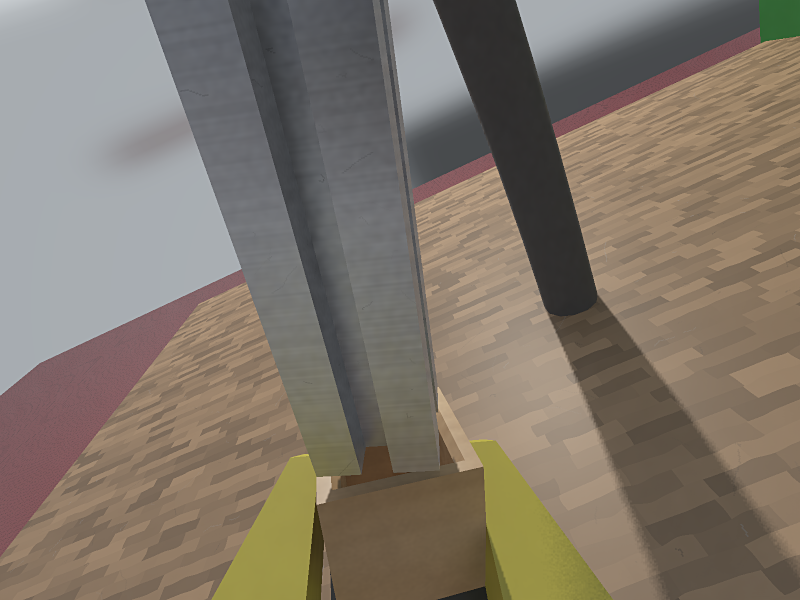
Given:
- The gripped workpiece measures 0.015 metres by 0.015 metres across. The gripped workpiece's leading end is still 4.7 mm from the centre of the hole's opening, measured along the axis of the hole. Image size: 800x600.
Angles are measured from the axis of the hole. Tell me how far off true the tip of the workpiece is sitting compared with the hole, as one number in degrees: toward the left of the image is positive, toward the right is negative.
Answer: -4°

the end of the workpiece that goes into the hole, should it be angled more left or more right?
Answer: left

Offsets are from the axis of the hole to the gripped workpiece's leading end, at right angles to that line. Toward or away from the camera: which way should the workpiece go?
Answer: Away from the camera

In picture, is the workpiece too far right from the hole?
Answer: No

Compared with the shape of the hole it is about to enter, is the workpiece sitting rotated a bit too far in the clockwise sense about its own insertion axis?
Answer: Yes

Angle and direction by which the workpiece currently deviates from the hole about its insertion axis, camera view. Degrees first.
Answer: 15° clockwise

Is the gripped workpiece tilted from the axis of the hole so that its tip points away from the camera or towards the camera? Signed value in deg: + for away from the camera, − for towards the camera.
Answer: 11

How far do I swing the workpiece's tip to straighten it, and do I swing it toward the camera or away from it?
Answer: 11°, toward the camera
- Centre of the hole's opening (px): (388, 434)
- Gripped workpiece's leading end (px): (383, 426)
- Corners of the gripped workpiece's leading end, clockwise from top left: (339, 392), (437, 385), (439, 470), (316, 477)
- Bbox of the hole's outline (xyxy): [334, 398, 454, 481]
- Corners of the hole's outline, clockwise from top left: (334, 416), (426, 398), (454, 456), (340, 481)
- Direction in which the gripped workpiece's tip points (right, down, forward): [0.13, 0.86, 0.49]
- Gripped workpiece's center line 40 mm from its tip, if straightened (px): (339, 102)
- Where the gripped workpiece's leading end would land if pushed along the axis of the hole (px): (386, 455)
